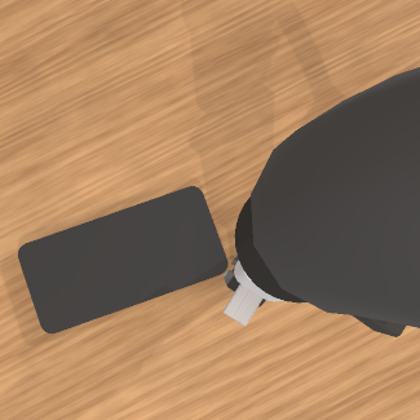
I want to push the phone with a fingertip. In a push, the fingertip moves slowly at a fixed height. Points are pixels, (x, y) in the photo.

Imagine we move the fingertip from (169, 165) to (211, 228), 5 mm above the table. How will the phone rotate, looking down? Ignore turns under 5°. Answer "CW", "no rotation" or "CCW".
CW

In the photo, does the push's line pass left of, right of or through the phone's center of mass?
Right of it

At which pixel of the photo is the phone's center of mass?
(123, 259)

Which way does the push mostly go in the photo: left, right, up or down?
down
